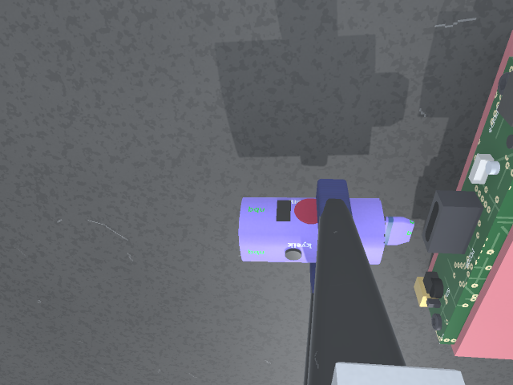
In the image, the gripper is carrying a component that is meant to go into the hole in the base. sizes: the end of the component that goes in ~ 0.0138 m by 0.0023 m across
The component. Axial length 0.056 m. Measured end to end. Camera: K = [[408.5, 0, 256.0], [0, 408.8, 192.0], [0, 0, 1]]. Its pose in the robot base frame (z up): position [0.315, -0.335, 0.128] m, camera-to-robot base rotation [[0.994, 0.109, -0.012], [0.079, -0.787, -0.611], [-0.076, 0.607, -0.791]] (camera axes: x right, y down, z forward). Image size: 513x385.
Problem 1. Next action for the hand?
Swing the component's tail end 2 deg closer to the camera, pivoting on its tip. Roll it 9 deg counterclockwise, as seen from its tail end. Shift the component 3 mm up in the image and 6 mm closer to the camera. Then push it straight in.
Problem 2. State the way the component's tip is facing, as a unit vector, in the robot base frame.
[0.99, 0.14, 0.01]
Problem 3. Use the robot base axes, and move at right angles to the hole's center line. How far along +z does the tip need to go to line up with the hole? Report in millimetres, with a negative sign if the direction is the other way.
2
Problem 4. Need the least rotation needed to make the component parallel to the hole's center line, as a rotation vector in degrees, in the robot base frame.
[0, 1, -2]
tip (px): (411, 231)
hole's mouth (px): (431, 222)
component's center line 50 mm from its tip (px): (261, 229)
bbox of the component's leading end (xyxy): [407, 220, 414, 242]
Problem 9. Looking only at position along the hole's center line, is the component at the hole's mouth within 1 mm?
no
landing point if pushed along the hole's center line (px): (425, 232)
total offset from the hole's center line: 7 mm
